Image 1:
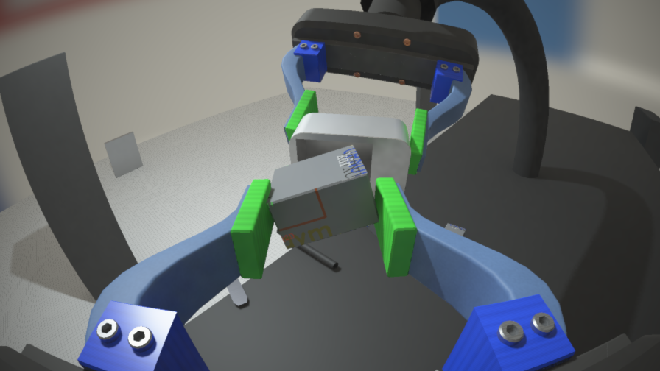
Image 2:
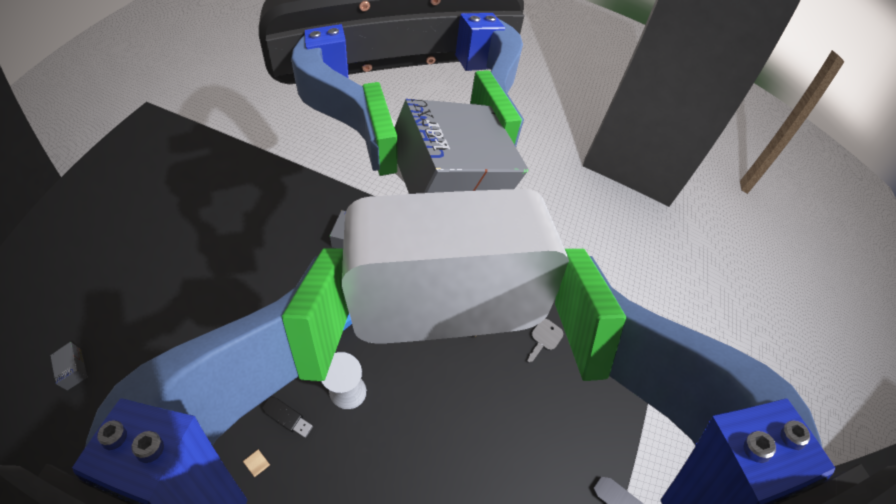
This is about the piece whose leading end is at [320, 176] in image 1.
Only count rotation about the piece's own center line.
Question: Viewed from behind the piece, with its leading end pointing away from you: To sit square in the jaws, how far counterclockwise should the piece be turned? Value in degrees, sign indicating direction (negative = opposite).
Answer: -16.8
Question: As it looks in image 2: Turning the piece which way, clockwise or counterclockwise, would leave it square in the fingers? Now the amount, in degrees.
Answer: Counterclockwise, 16.8 deg
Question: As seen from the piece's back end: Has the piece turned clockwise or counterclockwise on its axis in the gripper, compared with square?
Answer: Counterclockwise
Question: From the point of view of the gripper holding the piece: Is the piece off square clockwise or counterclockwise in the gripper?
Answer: Counterclockwise
